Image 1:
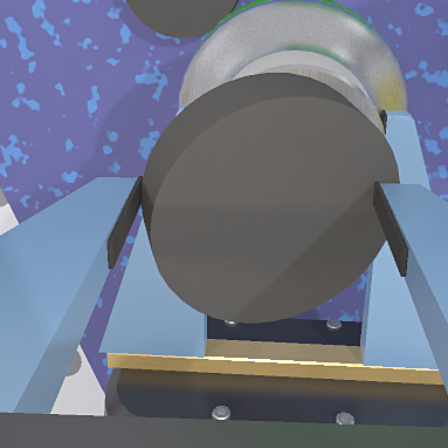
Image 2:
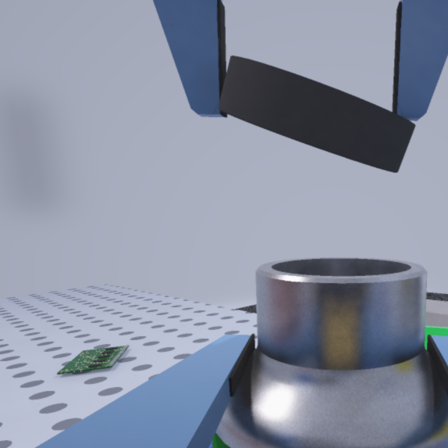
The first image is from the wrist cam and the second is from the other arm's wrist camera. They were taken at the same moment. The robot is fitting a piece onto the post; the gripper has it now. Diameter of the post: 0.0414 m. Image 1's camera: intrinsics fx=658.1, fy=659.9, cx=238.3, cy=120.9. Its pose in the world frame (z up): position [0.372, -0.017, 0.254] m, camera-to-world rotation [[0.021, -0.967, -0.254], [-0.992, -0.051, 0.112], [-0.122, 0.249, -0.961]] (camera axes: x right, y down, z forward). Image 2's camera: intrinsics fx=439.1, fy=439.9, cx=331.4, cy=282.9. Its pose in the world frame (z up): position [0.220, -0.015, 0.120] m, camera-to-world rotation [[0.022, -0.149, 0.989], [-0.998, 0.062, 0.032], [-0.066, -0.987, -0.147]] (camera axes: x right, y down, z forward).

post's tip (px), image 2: (341, 265)
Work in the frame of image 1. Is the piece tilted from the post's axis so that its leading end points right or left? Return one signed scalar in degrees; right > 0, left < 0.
-18.6
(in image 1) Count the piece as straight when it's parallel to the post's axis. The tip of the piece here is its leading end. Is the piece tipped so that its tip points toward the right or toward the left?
Its tip points toward the left.
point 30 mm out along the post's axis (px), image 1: (300, 204)
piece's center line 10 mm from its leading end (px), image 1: (278, 214)
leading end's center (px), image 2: (310, 141)
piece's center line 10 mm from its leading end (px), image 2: (323, 98)
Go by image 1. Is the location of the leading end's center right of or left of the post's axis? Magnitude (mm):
left, 7.3 mm
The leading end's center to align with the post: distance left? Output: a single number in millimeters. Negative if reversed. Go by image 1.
-7.3
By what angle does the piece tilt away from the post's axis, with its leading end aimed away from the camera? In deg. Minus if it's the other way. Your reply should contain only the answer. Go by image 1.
-10.2
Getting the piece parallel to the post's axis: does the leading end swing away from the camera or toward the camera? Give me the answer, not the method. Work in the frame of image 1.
away
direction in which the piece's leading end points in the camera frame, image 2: [-0.32, 0.89, 0.31]
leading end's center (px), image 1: (261, 185)
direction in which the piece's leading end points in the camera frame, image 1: [-0.27, -0.41, 0.87]
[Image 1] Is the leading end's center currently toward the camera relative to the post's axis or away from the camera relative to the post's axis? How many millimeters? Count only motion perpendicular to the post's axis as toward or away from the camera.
toward, 3.8 mm
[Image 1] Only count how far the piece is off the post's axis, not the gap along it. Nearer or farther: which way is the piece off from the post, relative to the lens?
Nearer
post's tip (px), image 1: (296, 153)
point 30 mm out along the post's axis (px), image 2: (341, 138)
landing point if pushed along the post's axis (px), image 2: (311, 264)
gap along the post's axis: 29.8 mm
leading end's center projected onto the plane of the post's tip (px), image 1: (264, 138)
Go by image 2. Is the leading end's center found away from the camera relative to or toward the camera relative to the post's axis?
away
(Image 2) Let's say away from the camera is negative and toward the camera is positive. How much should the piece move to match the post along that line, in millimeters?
+3.6 mm
